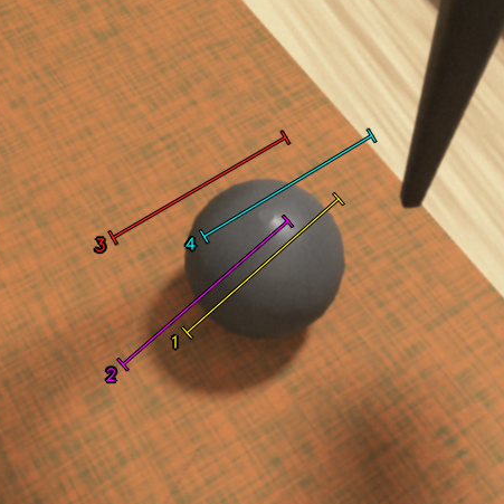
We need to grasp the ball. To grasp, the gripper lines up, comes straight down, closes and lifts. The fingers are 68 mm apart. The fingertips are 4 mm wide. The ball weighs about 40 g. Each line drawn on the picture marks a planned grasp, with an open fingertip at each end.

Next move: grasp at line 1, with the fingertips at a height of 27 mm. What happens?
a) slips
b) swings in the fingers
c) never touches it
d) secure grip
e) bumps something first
d
